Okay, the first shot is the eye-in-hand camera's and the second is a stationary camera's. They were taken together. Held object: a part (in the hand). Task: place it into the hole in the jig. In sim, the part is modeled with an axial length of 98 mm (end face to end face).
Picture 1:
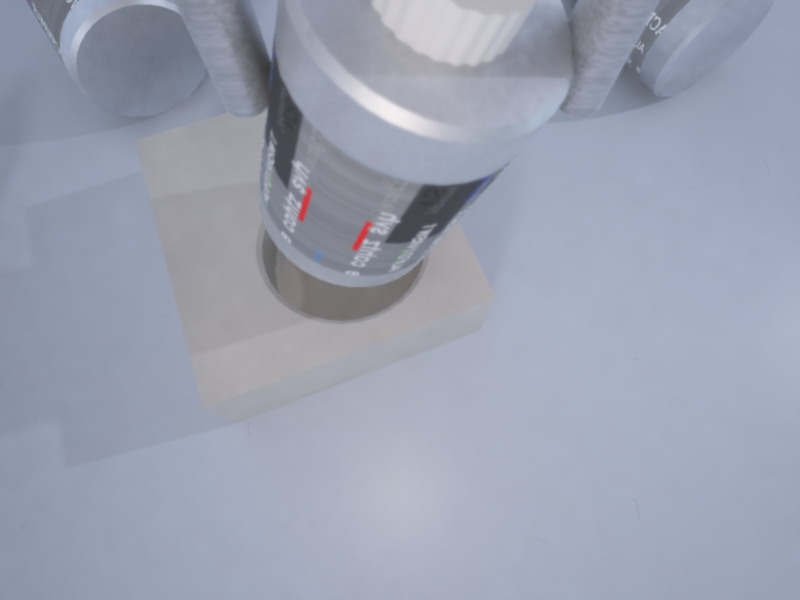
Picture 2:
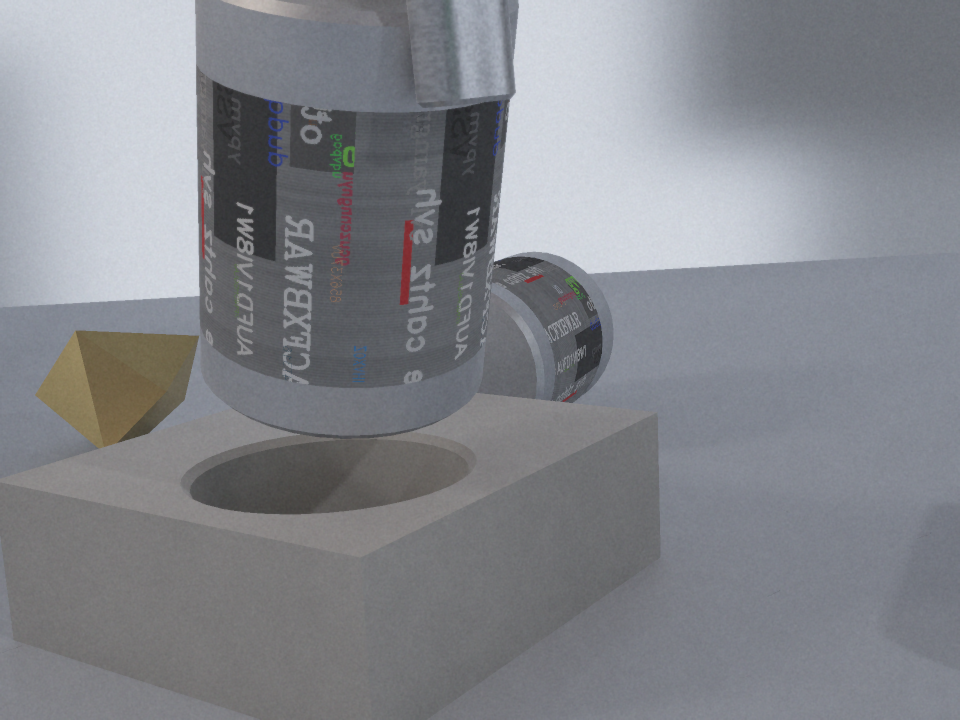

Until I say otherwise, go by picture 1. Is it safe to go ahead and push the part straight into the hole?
Not yet. Swing the part's back end 16.5° left and 6.0° to the far side, pivoting on its lower end. Shift the part 0.0052 m left and 0.0015 m to the near side. Then push it straight in.
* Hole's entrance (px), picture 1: [343, 241]
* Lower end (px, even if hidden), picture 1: [350, 204]
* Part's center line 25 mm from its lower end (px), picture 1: [368, 165]
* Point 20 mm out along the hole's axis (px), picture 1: [337, 214]
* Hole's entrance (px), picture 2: [330, 467]
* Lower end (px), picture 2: [343, 371]
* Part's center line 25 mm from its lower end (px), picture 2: [347, 269]
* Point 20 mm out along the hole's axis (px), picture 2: [324, 382]
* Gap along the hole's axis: 0.0228 m
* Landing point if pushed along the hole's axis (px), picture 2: [350, 469]
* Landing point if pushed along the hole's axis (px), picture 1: [356, 235]
